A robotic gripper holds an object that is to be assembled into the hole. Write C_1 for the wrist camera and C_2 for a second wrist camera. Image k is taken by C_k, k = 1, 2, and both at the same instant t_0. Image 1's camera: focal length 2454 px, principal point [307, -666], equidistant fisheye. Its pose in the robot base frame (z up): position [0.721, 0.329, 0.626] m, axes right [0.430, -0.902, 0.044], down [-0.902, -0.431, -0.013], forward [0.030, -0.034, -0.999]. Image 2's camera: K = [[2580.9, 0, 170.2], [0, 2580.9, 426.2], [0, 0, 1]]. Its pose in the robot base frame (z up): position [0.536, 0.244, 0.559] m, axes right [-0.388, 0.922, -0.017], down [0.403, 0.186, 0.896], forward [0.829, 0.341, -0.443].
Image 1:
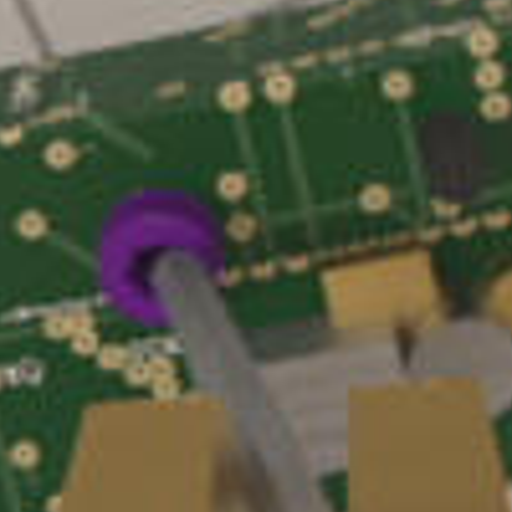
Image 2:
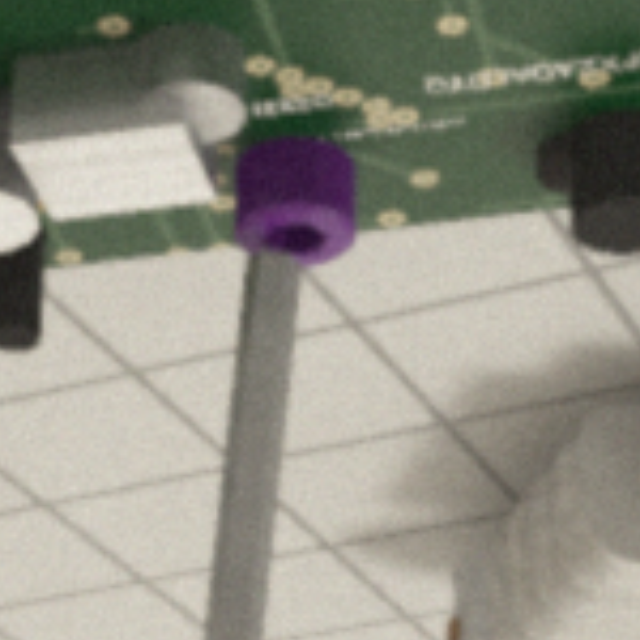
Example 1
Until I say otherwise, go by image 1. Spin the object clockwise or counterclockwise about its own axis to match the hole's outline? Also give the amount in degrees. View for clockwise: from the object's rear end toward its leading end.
14 deg counterclockwise
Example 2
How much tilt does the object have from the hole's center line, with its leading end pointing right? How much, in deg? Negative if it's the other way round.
-6
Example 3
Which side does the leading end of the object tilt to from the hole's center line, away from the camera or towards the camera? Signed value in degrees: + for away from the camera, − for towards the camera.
9
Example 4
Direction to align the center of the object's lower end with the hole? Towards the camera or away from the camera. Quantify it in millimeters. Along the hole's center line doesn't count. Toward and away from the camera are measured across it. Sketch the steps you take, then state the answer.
Image 1: leading end at [178, 275], hole at [157, 272]
Image 2: leading end at [274, 258], hole at [295, 240]
Let g be the gap along the axis, d the offset away from image 1's camera, and s the offset to the right in image 1
s ≈ 1.3 mm
In image 1 it looks 0.1 mm out along the axis: 0.36 g + 0.93 d - 0.01 s = 0.1
In image 2 it looks 1.2 mm out along the axis: 0.86 g - 0.51 d - 0.02 s = 1.2
Solving: g = 1.2 mm, d = -0.3 mm
Answer: 0.3 mm away
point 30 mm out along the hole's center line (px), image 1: [150, 468]
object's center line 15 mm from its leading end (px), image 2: [250, 479]
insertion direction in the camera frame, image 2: [0.02, -0.90, 0.44]
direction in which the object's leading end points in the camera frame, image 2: [0.11, -0.95, 0.29]
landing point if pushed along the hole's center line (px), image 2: [274, 242]
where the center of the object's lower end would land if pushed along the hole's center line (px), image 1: [178, 268]
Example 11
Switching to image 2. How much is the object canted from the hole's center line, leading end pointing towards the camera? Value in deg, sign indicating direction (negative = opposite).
9
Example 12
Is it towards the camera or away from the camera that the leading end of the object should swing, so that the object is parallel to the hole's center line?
away
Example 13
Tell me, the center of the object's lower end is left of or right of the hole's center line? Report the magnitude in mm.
1.4 mm left
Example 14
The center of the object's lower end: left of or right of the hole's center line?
left
